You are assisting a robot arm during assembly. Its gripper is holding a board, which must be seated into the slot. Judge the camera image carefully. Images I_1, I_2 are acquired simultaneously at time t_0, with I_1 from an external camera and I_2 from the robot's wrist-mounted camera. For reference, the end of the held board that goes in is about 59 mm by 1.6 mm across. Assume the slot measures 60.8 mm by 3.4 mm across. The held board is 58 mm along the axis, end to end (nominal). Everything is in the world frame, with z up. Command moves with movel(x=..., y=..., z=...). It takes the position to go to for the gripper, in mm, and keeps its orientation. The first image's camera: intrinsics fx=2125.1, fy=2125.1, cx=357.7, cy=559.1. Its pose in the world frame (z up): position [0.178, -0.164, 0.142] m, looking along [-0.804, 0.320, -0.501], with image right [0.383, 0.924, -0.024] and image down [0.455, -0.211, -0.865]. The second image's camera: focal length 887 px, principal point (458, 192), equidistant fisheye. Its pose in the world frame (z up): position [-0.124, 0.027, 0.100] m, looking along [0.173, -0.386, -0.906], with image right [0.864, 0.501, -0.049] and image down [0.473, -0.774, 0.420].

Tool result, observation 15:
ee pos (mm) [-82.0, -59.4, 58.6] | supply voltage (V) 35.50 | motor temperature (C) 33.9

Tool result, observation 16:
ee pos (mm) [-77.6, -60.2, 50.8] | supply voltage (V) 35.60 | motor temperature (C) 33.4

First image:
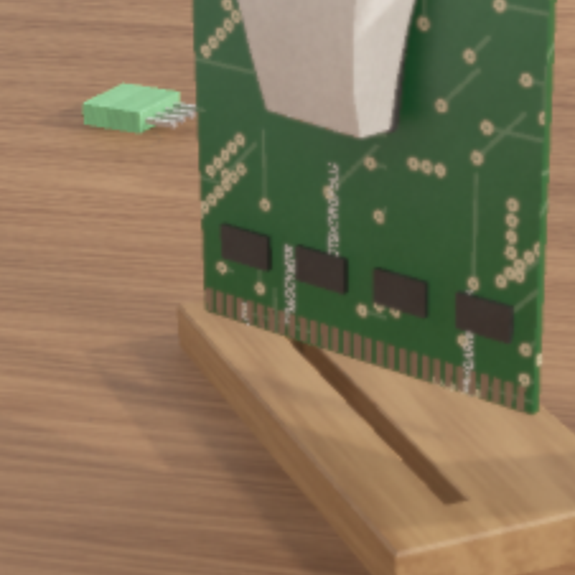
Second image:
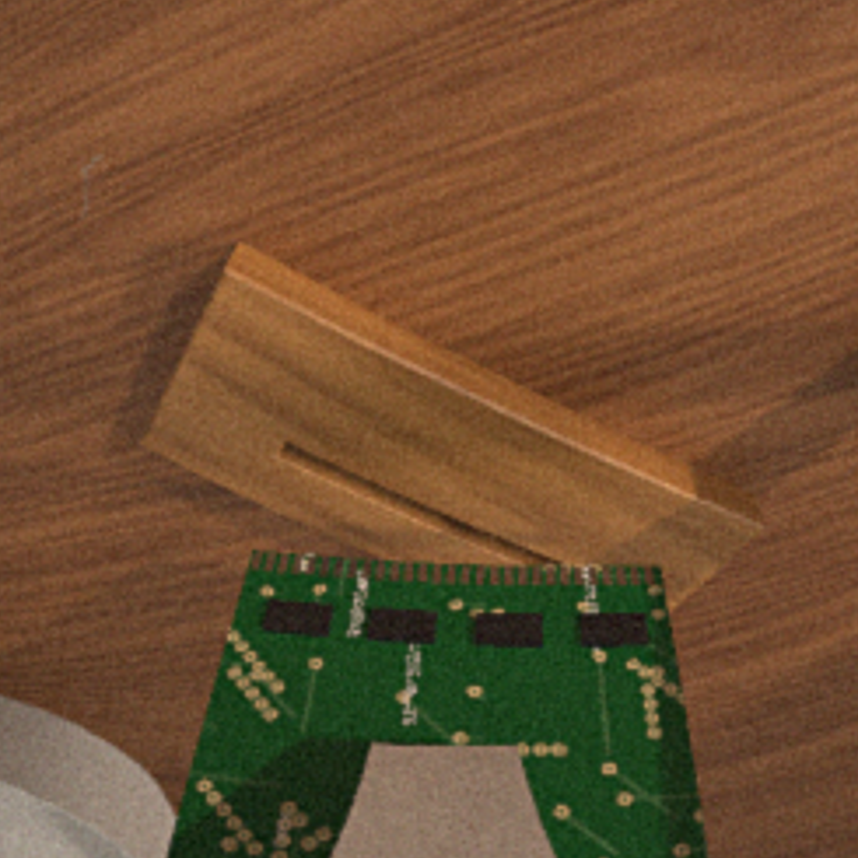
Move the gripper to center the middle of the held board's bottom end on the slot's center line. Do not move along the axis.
movel(x=-76.2, y=-60.2, z=50.8)

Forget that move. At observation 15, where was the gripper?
[-82.0, -59.4, 58.6]

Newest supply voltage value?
35.60 V

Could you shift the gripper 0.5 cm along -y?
movel(x=-77.6, y=-65.2, z=50.8)
